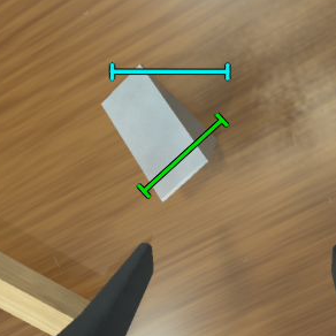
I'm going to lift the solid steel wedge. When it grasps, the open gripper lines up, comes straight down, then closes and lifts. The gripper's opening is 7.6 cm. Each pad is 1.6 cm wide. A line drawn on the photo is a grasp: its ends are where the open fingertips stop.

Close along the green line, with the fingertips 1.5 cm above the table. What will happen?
It's held firmly, and lifts cleanly.
